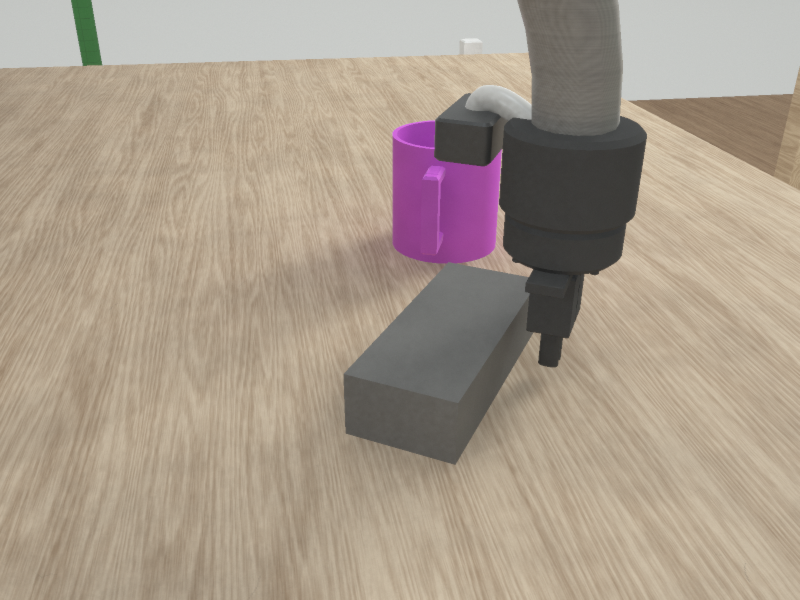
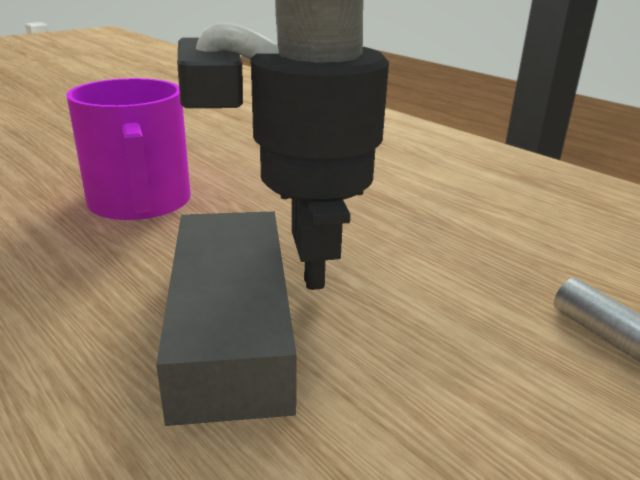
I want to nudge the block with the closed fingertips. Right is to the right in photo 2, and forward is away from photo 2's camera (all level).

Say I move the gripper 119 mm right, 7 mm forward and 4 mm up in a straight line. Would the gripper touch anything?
No
